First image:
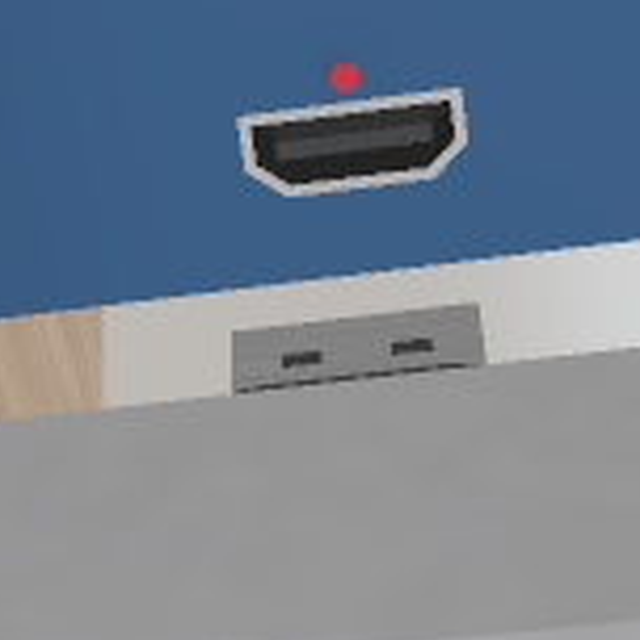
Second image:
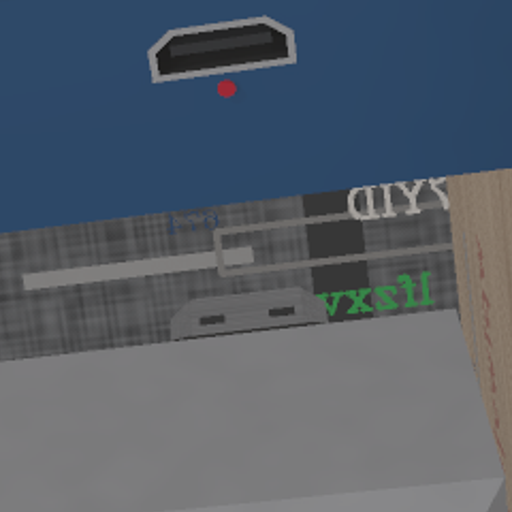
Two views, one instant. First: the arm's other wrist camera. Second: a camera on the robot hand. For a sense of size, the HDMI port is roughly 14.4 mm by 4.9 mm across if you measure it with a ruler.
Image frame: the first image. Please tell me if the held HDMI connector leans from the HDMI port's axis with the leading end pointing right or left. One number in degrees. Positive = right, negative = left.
-1
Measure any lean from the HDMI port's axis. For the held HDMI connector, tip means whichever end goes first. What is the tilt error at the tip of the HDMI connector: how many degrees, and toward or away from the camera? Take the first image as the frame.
10° toward the camera
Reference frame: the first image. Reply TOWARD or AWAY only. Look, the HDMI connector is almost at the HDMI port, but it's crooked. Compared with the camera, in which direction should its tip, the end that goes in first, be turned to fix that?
AWAY
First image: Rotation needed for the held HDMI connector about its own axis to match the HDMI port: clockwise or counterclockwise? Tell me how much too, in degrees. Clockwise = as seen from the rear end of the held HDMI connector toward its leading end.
0 degrees
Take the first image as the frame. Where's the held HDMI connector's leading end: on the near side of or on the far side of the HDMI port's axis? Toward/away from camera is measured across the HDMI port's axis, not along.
near side
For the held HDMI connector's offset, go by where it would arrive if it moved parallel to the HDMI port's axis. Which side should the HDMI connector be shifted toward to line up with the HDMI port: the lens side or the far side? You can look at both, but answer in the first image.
the far side
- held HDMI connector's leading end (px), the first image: (359, 348)
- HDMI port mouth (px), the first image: (354, 145)
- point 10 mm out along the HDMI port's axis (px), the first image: (355, 186)
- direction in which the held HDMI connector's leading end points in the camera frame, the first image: [0.09, -0.48, 0.88]
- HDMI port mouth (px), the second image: (221, 48)
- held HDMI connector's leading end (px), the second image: (247, 313)
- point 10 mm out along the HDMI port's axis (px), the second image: (225, 98)
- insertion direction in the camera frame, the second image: [0.06, -0.62, 0.78]
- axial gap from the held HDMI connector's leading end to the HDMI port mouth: 43.8 mm
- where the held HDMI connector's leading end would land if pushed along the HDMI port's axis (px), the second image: (222, 55)
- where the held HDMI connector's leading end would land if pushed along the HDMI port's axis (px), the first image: (351, 132)
